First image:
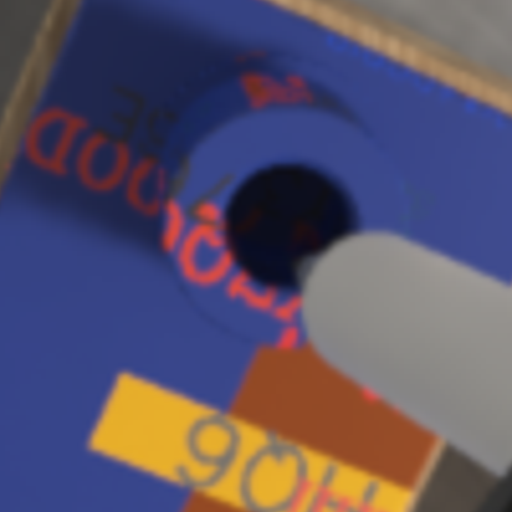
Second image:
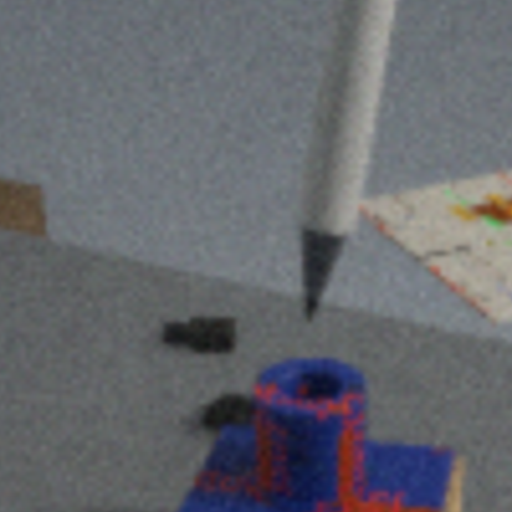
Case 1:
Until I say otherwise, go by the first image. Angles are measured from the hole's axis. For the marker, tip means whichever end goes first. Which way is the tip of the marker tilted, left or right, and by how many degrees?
Left, 12 degrees
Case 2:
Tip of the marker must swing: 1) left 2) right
2
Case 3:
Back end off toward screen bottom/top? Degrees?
Toward screen top, 3°
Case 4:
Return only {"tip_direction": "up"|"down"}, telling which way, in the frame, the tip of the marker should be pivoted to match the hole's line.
{"tip_direction": "up"}
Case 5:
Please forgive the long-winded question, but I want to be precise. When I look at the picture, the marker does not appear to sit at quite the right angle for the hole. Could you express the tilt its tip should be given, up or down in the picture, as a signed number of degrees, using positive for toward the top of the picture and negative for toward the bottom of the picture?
+3°
